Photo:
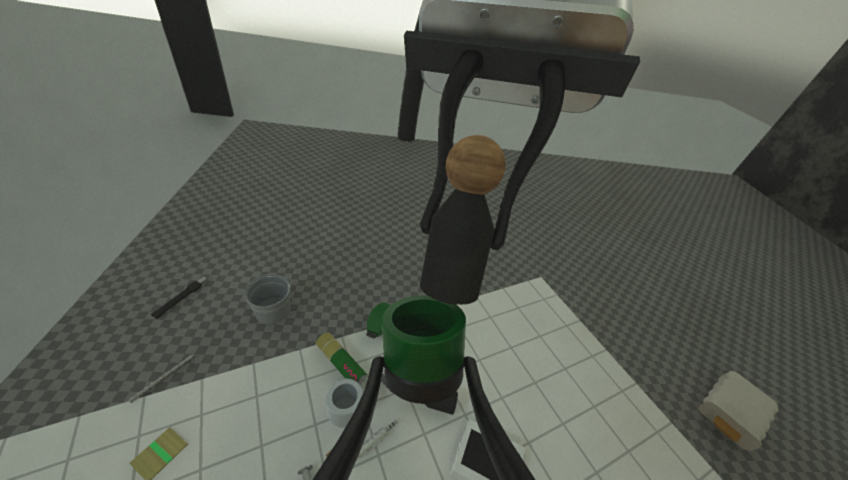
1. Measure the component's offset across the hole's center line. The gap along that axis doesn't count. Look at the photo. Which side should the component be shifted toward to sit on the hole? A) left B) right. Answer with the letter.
A
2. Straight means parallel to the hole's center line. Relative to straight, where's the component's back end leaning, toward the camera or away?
It's leaning away from the camera.
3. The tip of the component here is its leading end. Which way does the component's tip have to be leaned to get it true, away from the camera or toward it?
Away
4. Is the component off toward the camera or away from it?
away
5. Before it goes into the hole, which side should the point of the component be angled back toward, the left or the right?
It should be angled back toward the right.
